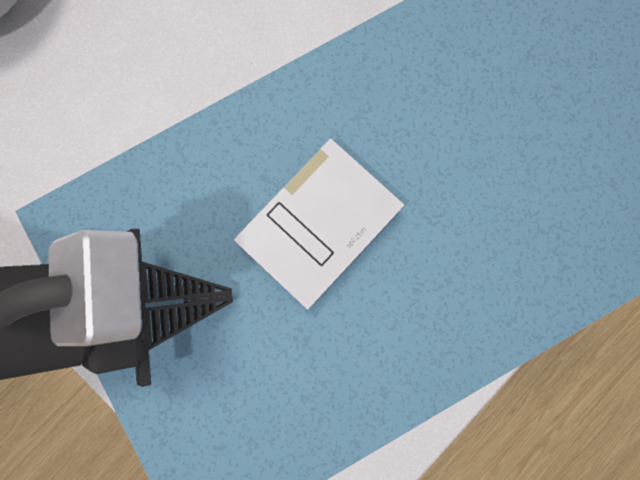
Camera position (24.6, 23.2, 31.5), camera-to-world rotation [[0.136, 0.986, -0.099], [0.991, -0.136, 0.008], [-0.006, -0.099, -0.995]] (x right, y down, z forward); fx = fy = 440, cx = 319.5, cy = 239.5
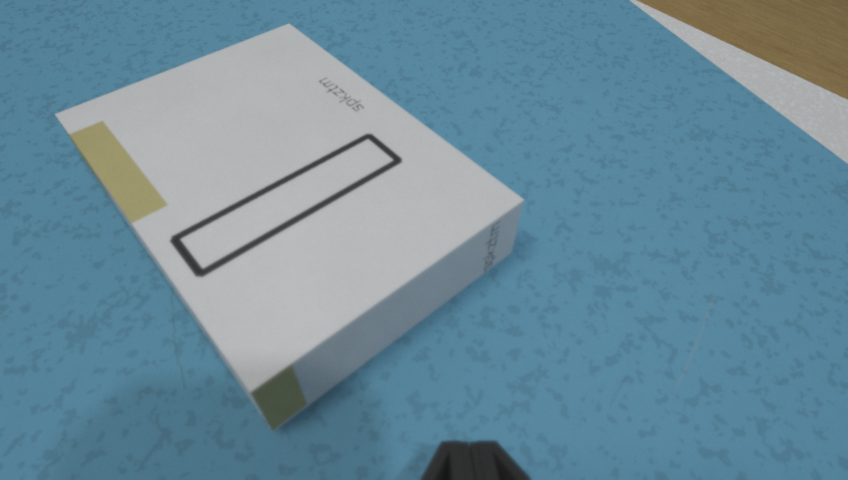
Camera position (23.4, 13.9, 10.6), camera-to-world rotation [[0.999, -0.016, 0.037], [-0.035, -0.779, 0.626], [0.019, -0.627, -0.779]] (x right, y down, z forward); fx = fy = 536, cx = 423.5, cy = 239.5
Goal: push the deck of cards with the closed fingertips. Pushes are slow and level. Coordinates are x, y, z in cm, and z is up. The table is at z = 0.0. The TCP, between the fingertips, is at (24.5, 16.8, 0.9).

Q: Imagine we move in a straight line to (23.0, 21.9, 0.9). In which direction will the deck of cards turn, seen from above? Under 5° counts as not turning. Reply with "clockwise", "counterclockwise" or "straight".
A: counterclockwise
